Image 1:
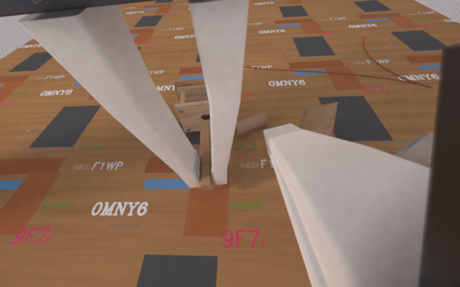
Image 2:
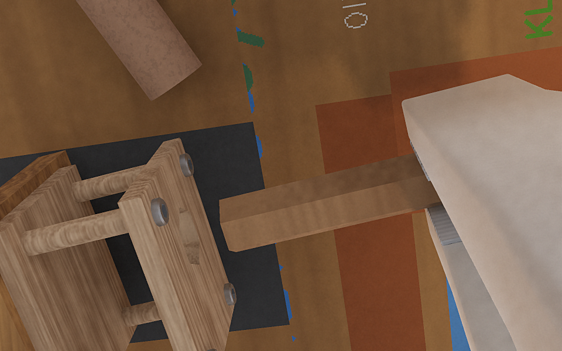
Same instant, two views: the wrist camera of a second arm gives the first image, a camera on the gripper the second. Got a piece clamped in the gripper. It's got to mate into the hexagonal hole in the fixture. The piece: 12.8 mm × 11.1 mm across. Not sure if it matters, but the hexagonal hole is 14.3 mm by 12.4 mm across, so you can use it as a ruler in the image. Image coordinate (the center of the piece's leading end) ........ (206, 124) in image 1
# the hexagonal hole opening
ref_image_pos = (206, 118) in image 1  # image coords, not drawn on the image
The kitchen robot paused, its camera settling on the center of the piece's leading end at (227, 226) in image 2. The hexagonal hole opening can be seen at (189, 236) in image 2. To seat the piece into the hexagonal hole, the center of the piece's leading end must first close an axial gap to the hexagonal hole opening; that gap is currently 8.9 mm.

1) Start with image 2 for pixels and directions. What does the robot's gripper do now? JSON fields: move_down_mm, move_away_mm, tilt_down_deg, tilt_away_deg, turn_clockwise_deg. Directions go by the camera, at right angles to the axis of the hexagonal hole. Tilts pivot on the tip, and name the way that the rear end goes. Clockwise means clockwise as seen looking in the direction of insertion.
{"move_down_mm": 0.3, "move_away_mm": 0.1, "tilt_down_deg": 0, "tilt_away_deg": 0, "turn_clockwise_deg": 0}

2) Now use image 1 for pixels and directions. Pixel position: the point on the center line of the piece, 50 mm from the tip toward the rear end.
(206, 166)

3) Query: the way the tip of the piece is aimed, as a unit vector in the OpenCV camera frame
[-0.08, -0.80, 0.60]

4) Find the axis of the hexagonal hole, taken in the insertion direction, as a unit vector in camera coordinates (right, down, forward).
[-0.08, -0.80, 0.60]

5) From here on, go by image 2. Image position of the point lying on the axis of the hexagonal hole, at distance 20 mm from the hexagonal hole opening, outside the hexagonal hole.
(277, 215)

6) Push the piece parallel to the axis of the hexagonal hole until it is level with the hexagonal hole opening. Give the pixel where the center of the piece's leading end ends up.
(189, 235)

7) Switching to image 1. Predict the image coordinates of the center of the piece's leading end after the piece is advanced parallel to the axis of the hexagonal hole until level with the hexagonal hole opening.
(206, 118)

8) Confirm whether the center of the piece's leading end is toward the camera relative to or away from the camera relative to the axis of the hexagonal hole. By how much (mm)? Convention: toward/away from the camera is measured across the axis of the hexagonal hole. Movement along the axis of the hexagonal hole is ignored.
0 mm
